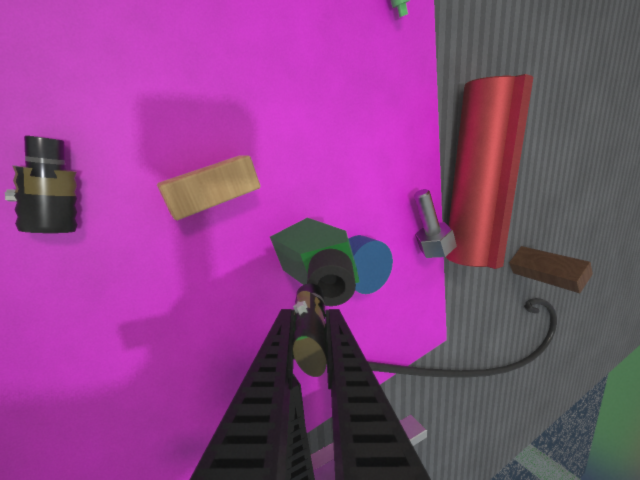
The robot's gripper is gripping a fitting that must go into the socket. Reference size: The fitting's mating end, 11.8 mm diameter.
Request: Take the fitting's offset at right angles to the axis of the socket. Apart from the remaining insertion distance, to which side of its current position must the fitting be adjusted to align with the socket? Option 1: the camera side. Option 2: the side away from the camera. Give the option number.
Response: 1
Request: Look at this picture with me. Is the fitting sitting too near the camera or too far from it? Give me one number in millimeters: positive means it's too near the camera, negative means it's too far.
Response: -0.8 mm
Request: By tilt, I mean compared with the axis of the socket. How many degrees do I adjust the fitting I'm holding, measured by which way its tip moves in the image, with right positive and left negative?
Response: 2°
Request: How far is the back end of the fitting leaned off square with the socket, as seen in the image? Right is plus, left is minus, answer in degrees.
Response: 2°
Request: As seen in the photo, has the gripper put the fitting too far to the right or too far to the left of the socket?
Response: It has put it too far to the left.
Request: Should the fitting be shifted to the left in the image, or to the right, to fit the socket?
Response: It should be shifted to the right.
